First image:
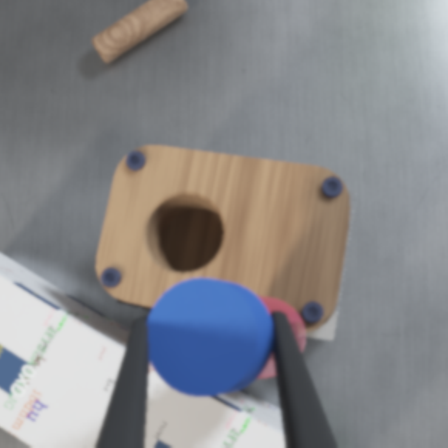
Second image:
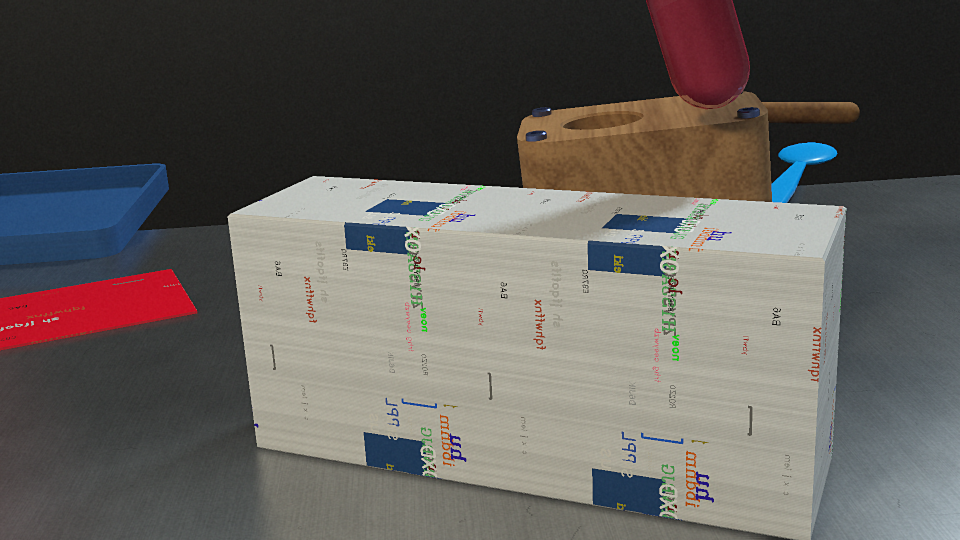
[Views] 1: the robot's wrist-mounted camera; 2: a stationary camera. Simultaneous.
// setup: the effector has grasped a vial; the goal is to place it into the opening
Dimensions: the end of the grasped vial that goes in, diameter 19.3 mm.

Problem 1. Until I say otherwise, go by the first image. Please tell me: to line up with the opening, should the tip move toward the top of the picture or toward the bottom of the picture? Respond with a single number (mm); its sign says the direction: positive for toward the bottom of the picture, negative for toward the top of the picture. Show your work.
Tip at x=276, y=337, opening at x=183, y=232
Gap along the axis ≈ 5.0 mm
Pushed straight in, it lands at x=278, y=337
Its miss has a component of 108.4 px toward the bottom of the picture
Scale that way ≈ 3.79 px/mm
Offset = 108.4 / 3.79 = 28.6 mm
=> -28.6

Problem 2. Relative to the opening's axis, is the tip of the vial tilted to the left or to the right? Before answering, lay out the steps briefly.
Tip at x=276, y=337
30 mm back along its center line: x=233, y=337
If it were straight, that would be at x=265, y=335
The difference has a component of 31.9 px to the left
At about 4.74 px/mm, that's 31.9 / 4.74 = 6.7 mm
Its tail end leans asin(6.7 / 30) = 13° that way, so its tip points to the right
=> Right

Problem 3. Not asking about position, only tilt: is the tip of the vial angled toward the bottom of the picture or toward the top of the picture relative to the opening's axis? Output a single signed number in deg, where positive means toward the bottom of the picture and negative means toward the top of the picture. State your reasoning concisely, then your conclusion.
Tip at x=276, y=337
30 mm back along its center line: x=233, y=337
If it were straight, that would be at x=265, y=335
The difference has a component of 1.4 px toward the bottom of the picture
At about 4.67 px/mm, that's 1.4 / 4.67 = 0.3 mm
Its tail end leans asin(0.3 / 30) = 1° that way, so its tip points toward the top of the picture
=> -1
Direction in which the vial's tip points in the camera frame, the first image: [0.44, 0.34, 0.83]
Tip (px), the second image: x=720, y=105
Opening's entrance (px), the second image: x=601, y=120
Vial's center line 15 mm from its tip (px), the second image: x=703, y=48
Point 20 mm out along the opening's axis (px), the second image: x=594, y=46
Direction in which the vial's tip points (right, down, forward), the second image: [0.35, 0.88, 0.32]
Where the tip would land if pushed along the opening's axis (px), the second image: x=721, y=125

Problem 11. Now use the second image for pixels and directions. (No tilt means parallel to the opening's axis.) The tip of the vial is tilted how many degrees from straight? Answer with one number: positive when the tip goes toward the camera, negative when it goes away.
-4°

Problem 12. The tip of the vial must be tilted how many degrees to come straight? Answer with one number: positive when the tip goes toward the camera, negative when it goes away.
+4°
